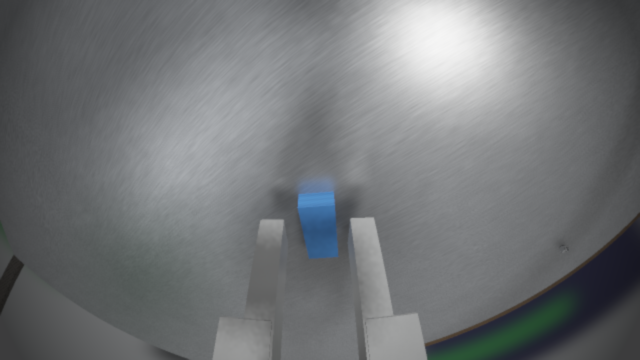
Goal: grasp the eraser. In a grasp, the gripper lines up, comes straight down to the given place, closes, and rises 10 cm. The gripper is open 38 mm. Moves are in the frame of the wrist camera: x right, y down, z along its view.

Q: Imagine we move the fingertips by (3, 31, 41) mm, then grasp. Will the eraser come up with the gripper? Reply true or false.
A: false

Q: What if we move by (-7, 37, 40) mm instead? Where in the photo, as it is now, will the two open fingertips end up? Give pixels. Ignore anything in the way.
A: (285, 267) and (333, 266)
